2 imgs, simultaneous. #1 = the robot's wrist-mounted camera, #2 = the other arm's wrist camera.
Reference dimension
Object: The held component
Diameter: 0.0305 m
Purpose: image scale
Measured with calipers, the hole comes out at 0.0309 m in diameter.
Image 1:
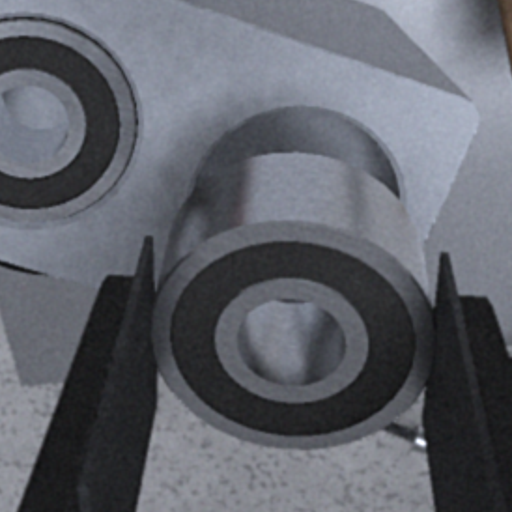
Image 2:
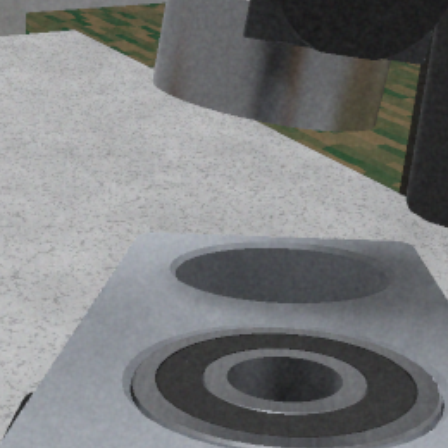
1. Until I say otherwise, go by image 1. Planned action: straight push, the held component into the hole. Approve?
Not yet. Tilt the held component's tail end 10° right and 5° closer to the camera, pivoting on its leading end. Shift the held component 2.4 mm right and 5.7 mm farther from the camera. Then guide it straight in.
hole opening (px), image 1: [296, 211]
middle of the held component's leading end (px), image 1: [293, 264]
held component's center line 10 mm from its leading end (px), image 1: [291, 319]
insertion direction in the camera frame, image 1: [-0.04, -0.27, 0.96]
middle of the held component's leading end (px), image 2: [263, 100]
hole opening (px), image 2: [281, 268]
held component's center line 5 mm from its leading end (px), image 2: [270, 64]
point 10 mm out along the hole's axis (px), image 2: [283, 201]
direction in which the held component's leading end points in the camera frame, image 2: [-0.18, 0.95, 0.26]
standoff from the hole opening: 24.9 mm
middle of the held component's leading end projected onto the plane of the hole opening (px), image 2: [258, 278]
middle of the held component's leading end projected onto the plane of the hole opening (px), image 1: [270, 181]

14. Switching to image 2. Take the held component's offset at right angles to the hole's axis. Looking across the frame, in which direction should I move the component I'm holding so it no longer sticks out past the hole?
To the right.

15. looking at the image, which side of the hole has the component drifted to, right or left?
left
